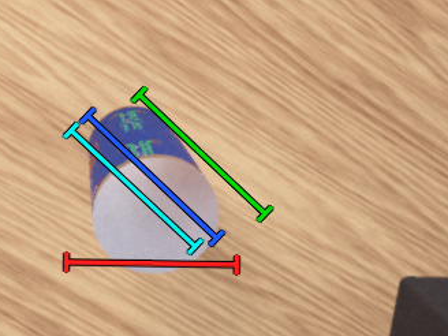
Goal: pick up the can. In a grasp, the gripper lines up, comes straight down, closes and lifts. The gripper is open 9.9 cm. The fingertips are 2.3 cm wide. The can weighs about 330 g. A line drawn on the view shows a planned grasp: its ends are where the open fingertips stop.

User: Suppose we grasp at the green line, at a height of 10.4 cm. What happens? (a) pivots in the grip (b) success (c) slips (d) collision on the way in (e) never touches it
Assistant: c
